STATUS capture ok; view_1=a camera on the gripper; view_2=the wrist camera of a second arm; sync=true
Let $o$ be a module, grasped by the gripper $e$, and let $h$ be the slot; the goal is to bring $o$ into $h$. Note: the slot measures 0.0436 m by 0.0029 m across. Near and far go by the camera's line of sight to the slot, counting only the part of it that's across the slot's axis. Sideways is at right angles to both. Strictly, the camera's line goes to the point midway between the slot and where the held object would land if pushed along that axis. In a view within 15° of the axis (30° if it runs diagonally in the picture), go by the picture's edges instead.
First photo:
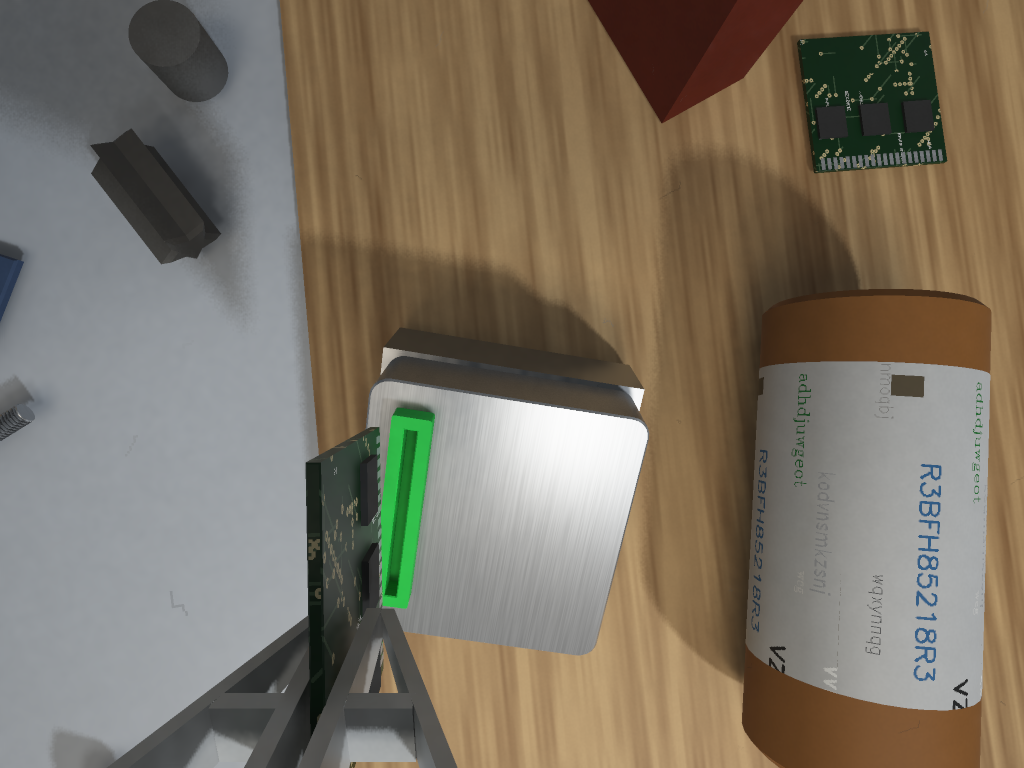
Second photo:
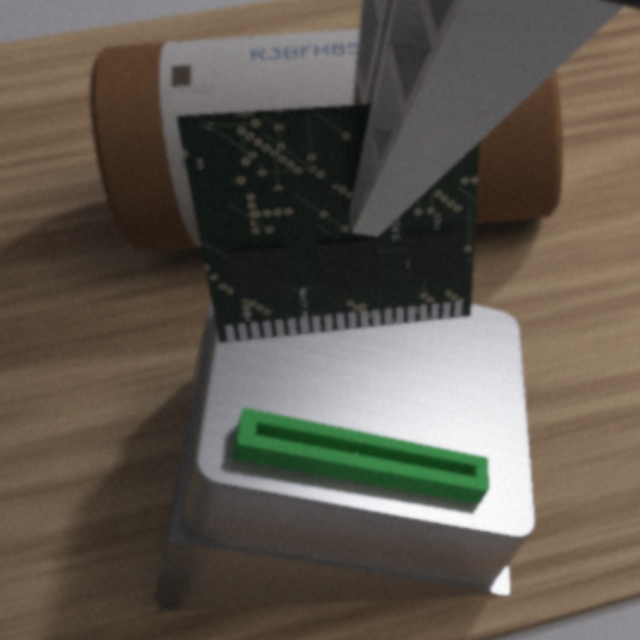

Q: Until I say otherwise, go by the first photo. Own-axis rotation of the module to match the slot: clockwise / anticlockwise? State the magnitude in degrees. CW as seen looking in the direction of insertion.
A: 10° clockwise

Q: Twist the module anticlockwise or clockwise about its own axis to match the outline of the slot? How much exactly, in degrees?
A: 10° clockwise

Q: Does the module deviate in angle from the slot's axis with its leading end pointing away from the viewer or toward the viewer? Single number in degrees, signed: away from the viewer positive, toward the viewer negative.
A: 18

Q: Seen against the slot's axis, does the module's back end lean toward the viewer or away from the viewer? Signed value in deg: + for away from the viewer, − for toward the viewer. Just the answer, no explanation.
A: -18

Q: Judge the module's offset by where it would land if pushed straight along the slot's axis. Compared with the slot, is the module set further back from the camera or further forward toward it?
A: Further forward

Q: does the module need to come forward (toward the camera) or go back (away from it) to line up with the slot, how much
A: back, 12.3 mm
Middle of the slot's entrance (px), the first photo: (399, 517)
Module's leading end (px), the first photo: (377, 547)
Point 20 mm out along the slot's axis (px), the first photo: (381, 570)
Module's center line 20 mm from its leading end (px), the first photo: (355, 588)
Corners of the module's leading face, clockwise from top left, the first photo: (370, 428), (379, 427), (383, 666), (374, 666)
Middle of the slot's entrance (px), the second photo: (369, 450)
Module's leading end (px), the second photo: (347, 327)
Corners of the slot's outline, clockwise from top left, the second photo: (257, 422), (475, 465), (476, 476), (255, 434)
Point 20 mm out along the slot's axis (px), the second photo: (400, 384)
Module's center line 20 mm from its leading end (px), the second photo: (341, 233)
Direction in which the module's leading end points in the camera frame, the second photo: [-0.08, 0.65, 0.76]
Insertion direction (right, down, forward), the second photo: [-0.38, 0.59, 0.71]
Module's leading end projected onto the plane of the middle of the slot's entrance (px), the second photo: (305, 436)
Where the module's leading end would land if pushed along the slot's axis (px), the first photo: (407, 469)
